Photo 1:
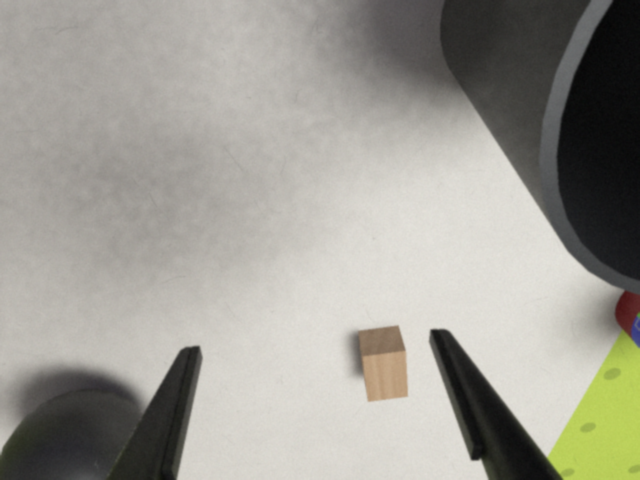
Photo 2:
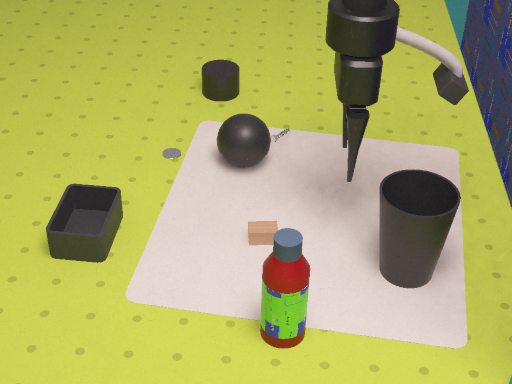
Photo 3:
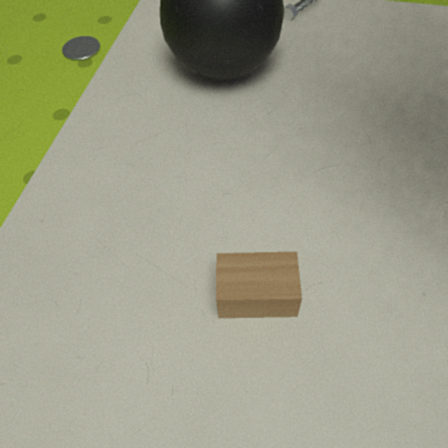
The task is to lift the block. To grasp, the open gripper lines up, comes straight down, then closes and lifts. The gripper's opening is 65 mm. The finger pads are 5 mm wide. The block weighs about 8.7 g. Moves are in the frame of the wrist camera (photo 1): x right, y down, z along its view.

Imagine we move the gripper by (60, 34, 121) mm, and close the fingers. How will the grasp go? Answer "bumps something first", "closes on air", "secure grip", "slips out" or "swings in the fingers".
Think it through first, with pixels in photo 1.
Open fingertips: (368, 361) and (487, 352)
Their height above the table: 8 mm
Way in: a finger hits the block at (370, 379).
Answer: bumps something first
